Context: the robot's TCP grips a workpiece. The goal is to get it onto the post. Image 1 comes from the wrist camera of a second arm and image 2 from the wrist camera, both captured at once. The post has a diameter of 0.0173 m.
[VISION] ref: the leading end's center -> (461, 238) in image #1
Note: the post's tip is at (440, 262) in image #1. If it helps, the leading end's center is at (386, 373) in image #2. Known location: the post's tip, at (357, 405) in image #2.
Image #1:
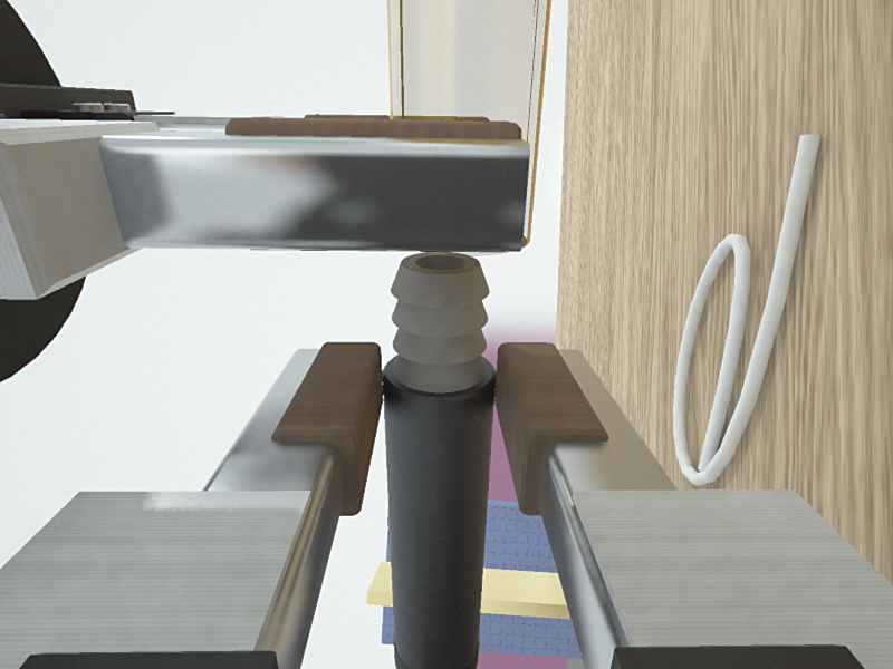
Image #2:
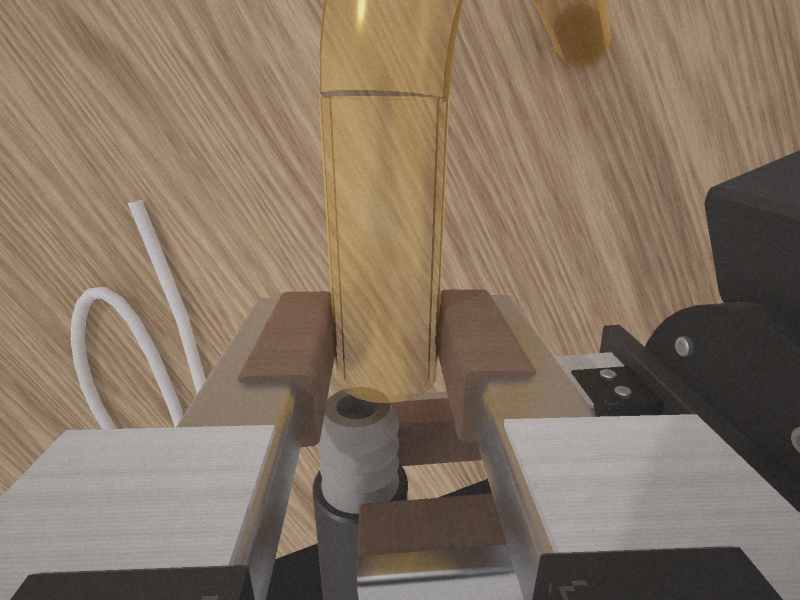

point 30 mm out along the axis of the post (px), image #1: (442, 61)
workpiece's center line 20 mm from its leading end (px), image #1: (466, 94)
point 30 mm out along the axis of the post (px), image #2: (351, 268)
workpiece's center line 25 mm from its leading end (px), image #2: (385, 259)
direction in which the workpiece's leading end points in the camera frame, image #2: [0.00, 0.92, 0.40]
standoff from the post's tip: 5.6 mm
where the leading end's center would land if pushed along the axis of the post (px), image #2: (386, 395)
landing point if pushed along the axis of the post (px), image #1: (460, 273)
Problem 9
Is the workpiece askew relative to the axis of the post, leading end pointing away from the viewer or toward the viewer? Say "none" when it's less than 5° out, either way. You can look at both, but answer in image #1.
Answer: none
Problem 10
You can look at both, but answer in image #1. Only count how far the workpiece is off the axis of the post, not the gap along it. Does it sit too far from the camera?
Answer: No.
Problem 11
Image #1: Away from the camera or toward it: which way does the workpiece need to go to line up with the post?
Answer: away
